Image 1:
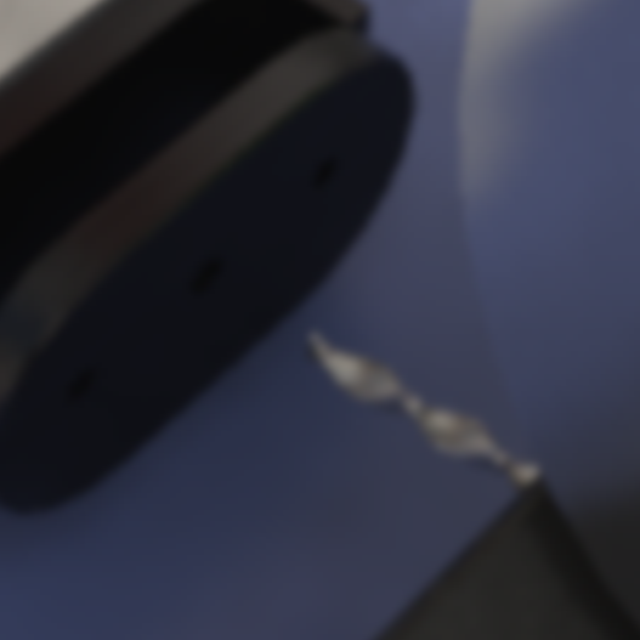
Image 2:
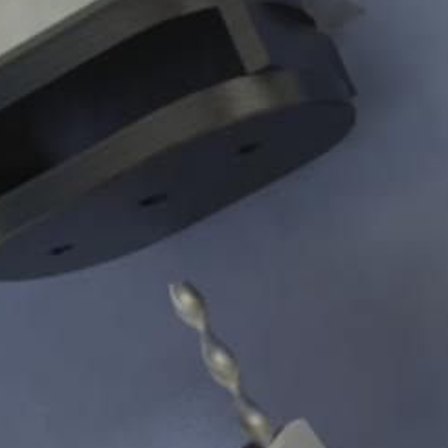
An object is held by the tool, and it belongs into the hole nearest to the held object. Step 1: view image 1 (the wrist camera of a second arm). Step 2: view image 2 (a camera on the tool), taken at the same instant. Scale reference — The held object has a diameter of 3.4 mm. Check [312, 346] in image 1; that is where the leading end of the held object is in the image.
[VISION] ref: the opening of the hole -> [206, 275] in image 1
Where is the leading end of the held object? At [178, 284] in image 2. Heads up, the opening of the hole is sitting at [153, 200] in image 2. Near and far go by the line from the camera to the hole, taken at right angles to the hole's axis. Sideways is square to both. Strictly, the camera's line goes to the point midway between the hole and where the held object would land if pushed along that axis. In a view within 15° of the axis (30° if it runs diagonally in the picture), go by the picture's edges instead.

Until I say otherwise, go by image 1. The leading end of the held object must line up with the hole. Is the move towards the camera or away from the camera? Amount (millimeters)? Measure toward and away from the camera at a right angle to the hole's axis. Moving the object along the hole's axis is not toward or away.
away, 1.7 mm
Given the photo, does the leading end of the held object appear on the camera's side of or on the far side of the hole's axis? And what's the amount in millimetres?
camera's side, 1.7 mm
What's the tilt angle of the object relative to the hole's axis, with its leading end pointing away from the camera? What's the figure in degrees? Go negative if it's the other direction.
-2
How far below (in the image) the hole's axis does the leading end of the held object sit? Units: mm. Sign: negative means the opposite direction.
-0.6
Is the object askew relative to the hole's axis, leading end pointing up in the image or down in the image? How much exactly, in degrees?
down, 5 degrees
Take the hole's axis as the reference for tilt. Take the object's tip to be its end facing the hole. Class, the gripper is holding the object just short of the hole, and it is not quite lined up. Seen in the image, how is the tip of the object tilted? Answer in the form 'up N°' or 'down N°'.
down 5°
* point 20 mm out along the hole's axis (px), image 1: [391, 415]
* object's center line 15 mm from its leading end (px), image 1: [468, 441]
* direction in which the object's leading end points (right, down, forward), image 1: [-0.80, -0.44, 0.41]
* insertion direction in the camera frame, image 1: [-0.73, -0.50, 0.46]
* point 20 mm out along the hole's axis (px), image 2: [214, 341]
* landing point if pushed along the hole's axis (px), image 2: [143, 200]
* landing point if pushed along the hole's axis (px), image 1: [204, 265]
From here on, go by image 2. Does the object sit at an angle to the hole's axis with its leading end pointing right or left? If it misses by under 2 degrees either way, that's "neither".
left
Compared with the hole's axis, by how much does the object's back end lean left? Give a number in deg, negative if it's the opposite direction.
-5
